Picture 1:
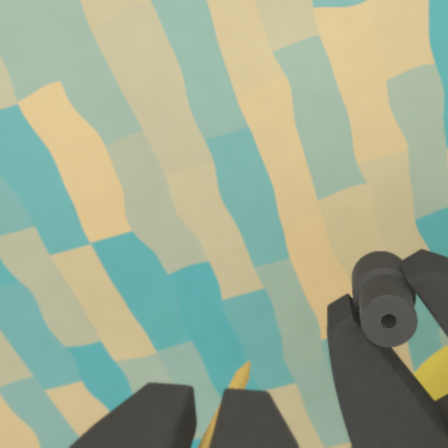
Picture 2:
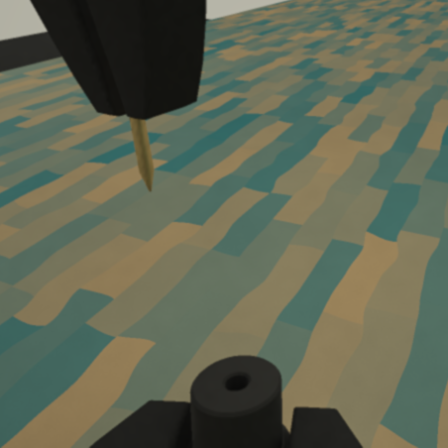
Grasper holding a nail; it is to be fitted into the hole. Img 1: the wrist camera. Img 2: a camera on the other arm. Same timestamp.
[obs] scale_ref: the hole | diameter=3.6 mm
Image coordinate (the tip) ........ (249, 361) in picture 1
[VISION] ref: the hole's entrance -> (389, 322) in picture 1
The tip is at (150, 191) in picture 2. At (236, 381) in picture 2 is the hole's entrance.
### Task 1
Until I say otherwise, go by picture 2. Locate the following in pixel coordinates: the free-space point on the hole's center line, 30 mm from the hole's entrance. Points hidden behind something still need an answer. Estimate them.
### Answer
(230, 185)
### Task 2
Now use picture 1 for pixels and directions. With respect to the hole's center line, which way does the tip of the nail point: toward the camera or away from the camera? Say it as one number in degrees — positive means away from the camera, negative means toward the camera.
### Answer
-3
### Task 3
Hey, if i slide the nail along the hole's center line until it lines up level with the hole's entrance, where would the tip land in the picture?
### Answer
(267, 299)
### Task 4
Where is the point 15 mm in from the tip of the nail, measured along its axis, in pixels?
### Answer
(218, 424)
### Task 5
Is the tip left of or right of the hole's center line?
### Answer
Left
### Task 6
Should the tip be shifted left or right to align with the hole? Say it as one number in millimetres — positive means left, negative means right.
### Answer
-29
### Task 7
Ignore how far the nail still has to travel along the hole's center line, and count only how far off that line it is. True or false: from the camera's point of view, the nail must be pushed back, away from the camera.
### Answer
True
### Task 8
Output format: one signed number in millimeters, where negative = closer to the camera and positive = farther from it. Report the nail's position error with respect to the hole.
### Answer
-4
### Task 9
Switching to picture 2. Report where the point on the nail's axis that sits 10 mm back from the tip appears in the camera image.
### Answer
(140, 138)
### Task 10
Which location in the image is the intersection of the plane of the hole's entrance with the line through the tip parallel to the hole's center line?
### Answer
(157, 307)
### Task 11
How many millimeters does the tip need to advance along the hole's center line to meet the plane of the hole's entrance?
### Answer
23 mm
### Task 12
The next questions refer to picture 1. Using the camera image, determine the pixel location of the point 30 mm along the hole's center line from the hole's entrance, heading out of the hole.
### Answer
(407, 417)
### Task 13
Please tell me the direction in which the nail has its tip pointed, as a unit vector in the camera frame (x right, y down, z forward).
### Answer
[0.19, -0.19, 0.96]
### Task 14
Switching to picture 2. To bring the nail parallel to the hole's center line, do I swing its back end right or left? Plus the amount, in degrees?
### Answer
Right, 6°
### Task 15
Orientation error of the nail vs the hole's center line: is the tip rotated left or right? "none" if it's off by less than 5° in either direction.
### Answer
Right
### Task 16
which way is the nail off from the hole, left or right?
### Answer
left
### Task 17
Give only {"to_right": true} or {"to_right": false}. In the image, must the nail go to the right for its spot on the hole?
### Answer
{"to_right": true}
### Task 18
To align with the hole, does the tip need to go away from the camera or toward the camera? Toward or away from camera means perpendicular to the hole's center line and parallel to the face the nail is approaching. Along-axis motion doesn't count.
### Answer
Toward
